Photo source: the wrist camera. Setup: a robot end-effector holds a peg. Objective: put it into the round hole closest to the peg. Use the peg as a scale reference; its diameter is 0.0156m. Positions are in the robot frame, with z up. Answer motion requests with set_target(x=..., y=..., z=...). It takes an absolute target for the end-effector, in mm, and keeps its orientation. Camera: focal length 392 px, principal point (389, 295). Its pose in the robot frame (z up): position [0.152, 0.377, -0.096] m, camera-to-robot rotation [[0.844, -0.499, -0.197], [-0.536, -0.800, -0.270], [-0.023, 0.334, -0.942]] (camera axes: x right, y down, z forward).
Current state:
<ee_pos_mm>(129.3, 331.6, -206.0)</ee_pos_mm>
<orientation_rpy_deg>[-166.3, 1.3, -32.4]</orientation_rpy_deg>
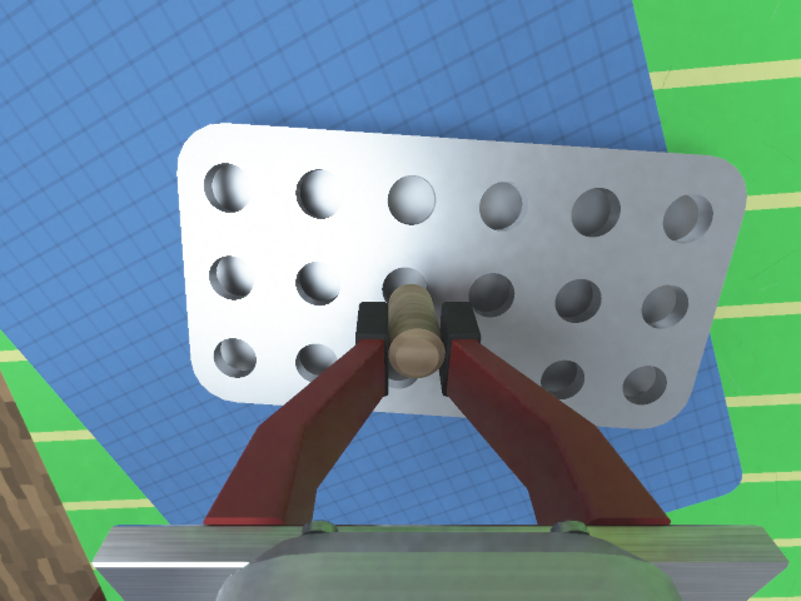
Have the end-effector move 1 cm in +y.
set_target(x=129.3, y=341.6, z=-206.0)

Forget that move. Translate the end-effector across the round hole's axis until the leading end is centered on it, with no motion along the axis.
set_target(x=129.1, y=334.7, z=-206.2)

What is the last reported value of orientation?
[-166.3, 1.3, -32.4]
